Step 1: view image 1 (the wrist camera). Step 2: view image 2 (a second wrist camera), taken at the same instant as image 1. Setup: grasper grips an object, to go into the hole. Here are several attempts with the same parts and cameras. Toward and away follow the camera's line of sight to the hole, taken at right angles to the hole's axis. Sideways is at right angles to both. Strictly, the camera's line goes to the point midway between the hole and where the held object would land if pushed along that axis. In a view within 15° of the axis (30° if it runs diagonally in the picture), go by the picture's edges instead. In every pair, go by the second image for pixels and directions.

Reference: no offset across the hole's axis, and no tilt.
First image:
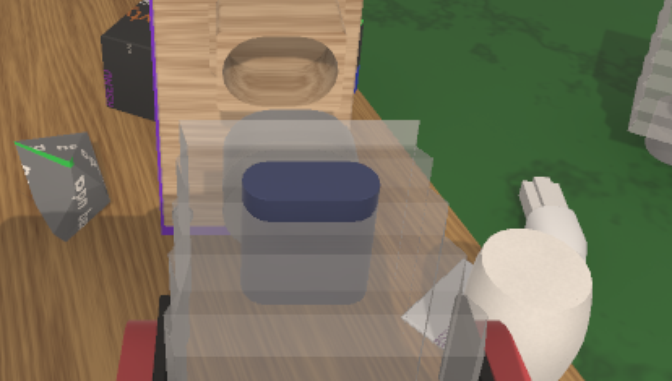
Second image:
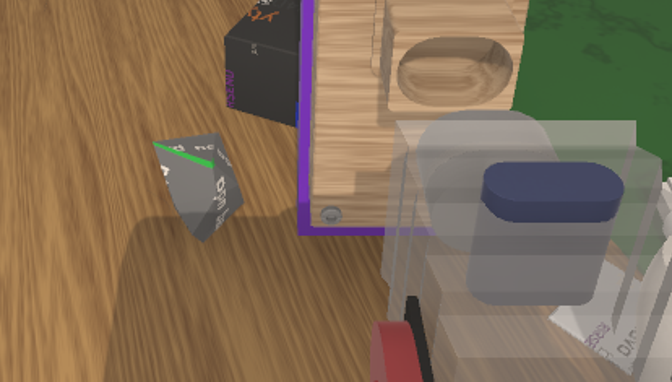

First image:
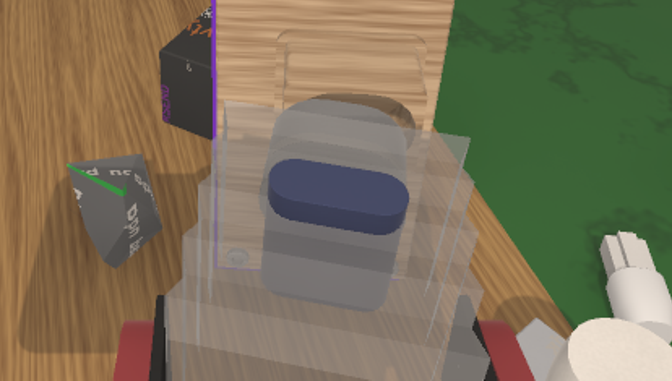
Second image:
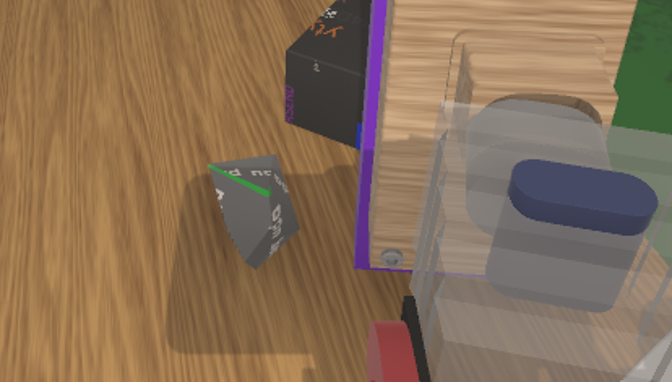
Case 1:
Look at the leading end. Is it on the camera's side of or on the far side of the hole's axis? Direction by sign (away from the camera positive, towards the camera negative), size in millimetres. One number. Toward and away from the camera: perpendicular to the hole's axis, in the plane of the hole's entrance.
-6
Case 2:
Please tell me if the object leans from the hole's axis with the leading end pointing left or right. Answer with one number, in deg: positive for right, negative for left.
7

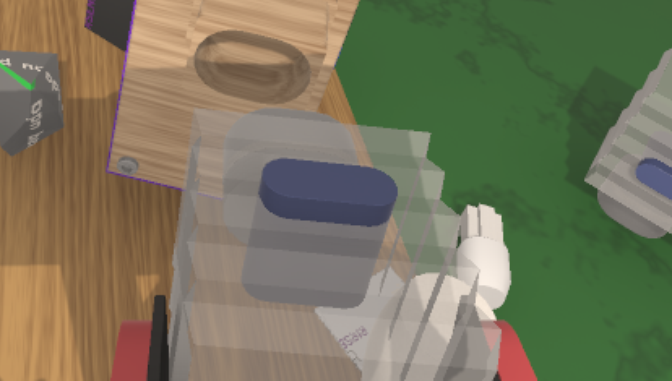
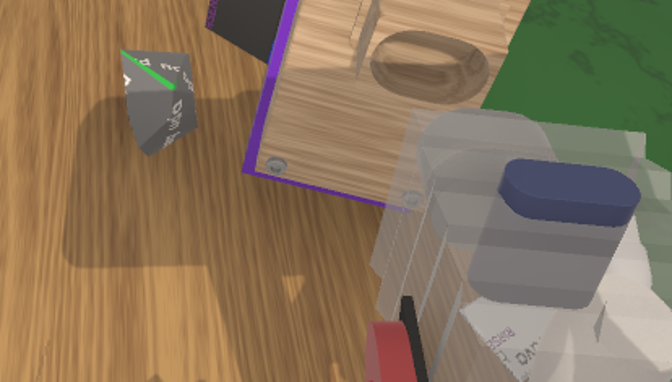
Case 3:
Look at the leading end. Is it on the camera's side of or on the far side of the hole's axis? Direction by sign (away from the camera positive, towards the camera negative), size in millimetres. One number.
3
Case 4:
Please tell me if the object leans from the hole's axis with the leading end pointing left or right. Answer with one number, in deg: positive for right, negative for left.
-9
